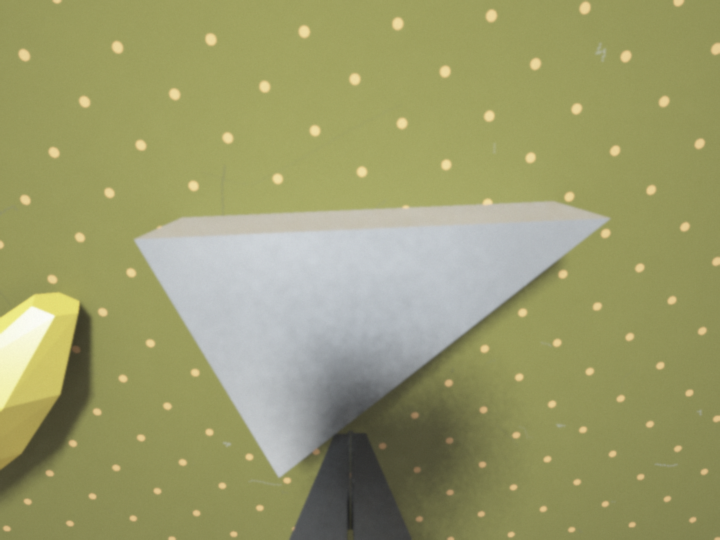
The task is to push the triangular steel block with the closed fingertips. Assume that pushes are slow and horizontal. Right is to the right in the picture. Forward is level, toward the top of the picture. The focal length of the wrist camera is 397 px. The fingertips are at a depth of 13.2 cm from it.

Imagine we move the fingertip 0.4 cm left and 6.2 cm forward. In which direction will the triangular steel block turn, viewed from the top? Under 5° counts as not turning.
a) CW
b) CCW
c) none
a

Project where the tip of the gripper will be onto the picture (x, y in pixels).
[334, 270]
